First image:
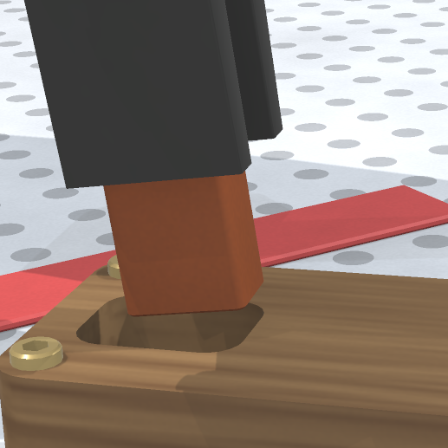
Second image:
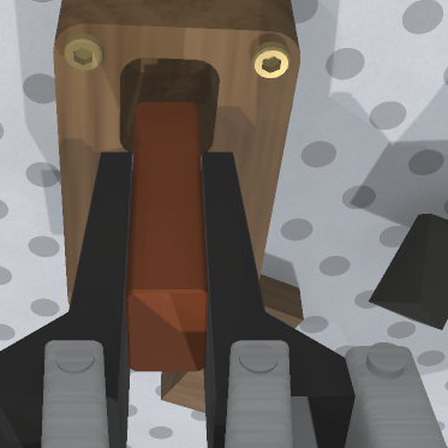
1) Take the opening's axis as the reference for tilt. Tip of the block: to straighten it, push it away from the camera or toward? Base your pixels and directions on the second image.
Toward
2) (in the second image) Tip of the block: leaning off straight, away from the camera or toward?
Away
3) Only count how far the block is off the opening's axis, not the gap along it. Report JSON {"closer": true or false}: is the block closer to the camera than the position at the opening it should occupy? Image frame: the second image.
{"closer": false}
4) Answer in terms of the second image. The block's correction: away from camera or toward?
Toward the camera.
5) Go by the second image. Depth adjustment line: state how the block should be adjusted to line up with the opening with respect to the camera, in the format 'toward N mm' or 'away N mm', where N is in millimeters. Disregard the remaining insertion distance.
toward 4 mm
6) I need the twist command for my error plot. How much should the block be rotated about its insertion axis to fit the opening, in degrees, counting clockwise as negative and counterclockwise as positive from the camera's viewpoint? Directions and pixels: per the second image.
-3°
